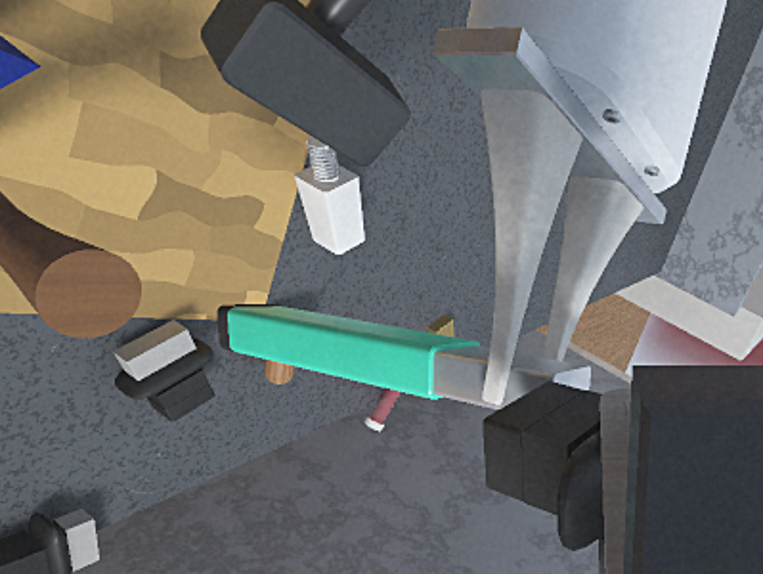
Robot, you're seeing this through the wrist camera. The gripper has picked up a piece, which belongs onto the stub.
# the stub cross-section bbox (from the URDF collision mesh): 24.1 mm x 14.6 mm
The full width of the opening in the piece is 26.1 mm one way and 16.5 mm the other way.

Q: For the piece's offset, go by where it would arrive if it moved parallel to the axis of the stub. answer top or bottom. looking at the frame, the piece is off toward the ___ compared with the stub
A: bottom

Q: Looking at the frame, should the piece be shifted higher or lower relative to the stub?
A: Higher

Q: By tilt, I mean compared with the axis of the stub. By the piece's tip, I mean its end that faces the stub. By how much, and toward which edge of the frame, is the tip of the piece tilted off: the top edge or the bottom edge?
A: 3° toward the top edge

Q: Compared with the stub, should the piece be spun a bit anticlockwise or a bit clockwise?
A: clockwise

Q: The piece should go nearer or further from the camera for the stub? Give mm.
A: Further, 30 mm.

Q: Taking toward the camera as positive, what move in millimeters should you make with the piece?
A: -30 mm

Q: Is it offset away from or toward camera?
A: Toward
